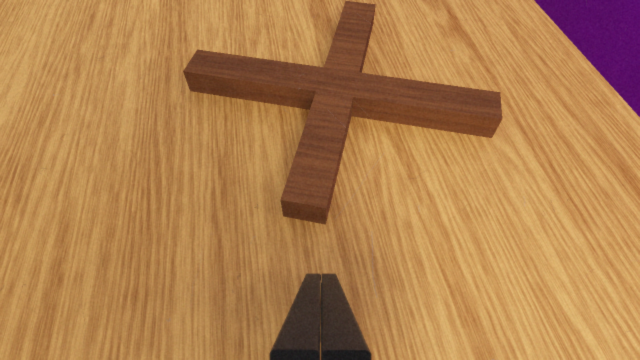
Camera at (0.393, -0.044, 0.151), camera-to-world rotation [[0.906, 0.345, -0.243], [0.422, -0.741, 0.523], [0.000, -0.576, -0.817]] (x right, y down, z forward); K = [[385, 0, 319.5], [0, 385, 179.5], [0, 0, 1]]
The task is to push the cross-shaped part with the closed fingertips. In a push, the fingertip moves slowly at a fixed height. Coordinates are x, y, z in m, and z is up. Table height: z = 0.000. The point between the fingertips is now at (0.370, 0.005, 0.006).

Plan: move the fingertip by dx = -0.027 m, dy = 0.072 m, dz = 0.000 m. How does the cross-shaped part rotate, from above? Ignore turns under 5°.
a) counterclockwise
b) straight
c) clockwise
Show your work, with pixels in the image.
The push goes from (321, 280) to (331, 133).
In the image, it goes mostly up.
The center of mass is at (337, 91).
The push's line passes through the center of mass.
Pushing up, through the center of mass, slides it with almost no turn.
Answer: b

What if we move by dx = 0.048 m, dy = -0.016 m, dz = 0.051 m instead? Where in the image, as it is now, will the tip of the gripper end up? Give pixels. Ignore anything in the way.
(481, 343)

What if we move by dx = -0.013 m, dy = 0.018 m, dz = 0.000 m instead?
(311, 230)

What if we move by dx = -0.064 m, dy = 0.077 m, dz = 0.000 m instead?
(271, 105)
